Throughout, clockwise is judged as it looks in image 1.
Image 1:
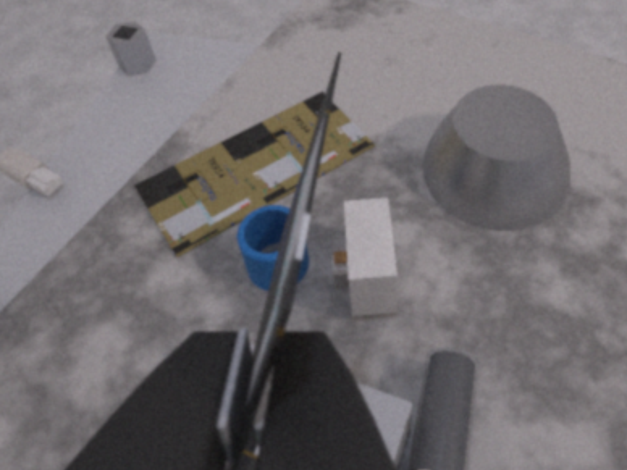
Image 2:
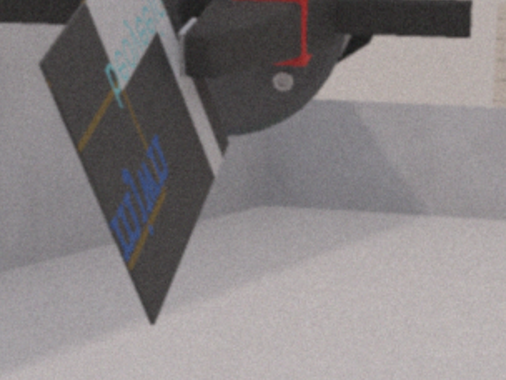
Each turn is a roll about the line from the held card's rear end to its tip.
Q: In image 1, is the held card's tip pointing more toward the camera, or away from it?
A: Away
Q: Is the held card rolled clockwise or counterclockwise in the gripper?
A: Clockwise
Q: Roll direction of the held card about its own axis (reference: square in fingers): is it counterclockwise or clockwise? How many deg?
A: 18° clockwise
